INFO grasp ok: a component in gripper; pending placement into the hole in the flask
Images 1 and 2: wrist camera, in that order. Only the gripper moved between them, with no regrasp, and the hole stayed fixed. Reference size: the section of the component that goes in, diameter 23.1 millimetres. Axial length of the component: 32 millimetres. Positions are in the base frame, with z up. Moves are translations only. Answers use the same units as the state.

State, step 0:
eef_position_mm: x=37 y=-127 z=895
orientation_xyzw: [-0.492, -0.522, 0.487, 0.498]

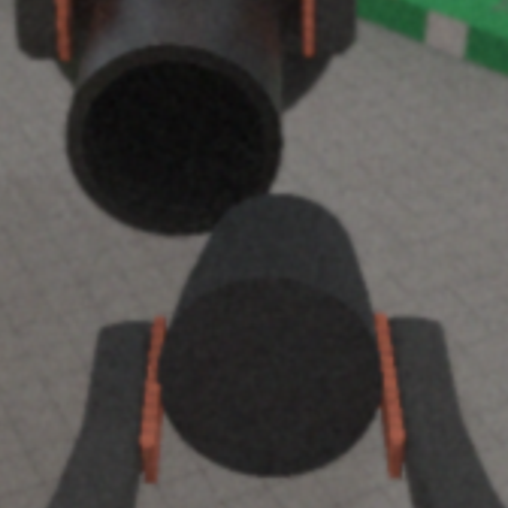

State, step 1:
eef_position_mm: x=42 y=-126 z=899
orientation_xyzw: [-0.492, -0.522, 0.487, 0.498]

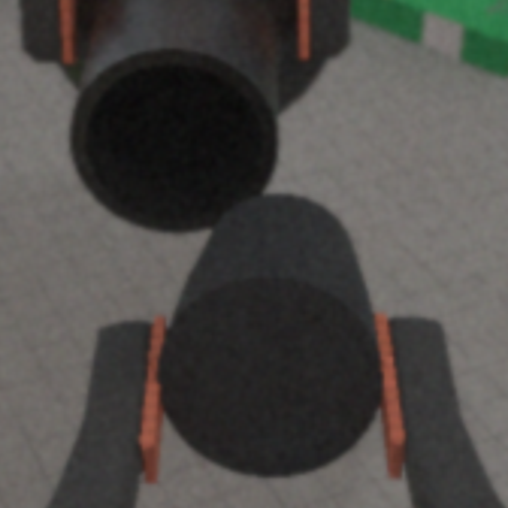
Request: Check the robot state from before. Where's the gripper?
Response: x=42 y=-126 z=899
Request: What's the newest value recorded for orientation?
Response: [-0.492, -0.522, 0.487, 0.498]
